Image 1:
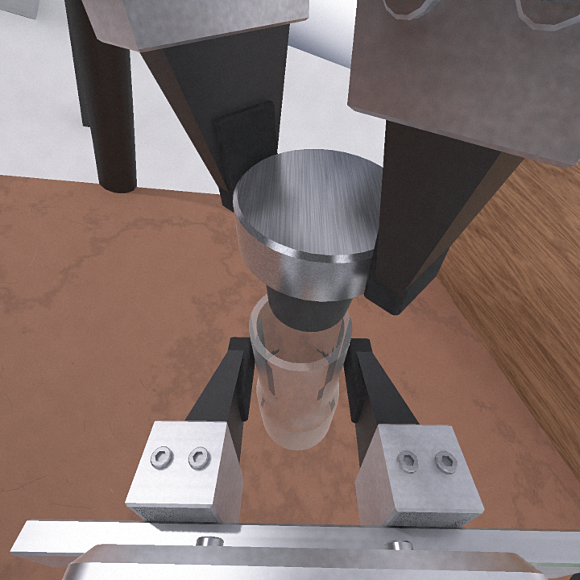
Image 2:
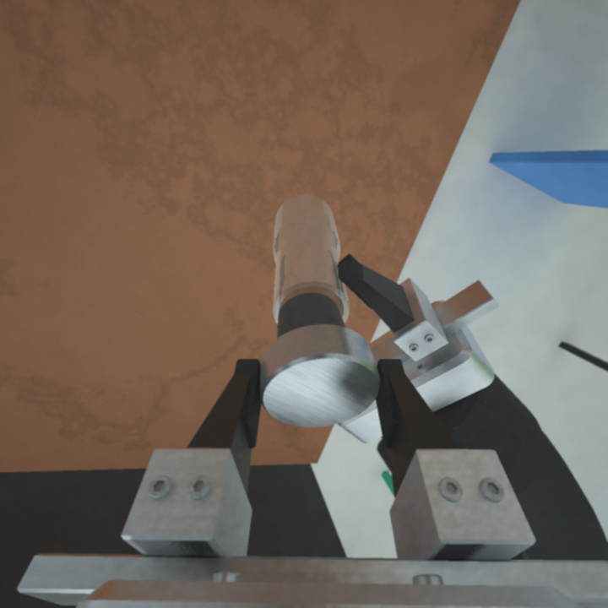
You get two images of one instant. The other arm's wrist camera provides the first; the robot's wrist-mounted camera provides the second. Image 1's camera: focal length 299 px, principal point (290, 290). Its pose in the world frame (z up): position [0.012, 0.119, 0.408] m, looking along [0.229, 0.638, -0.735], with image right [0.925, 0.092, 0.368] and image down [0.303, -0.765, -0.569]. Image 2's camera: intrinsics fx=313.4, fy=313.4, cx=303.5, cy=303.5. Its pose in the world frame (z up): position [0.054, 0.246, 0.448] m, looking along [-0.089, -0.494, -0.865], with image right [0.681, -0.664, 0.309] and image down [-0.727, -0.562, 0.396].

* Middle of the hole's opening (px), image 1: (300, 322)
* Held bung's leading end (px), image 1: (308, 296)
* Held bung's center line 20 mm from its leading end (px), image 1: (315, 251)
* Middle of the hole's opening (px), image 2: (311, 312)
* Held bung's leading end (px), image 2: (308, 317)
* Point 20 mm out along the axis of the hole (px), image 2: (314, 346)
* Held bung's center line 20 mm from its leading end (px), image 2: (314, 354)
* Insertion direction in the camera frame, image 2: [-0.03, -0.64, 0.77]
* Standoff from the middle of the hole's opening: 8.3 mm
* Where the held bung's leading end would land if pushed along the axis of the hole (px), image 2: (308, 304)
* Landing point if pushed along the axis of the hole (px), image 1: (307, 311)

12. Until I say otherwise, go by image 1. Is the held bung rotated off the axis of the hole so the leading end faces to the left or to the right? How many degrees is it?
3 deg left

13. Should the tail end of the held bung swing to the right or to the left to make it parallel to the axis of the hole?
Left

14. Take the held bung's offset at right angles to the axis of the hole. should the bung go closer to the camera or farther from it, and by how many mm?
closer to the camera, 4.5 mm

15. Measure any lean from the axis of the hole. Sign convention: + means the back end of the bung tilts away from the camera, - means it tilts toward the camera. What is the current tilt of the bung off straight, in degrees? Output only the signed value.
-2

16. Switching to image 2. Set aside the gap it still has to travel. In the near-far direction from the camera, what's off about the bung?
It's too near the camera.

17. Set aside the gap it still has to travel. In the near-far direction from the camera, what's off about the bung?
It's too near the camera.

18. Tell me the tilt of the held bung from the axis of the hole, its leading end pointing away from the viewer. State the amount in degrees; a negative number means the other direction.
0

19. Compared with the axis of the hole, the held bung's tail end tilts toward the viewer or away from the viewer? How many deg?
0 deg
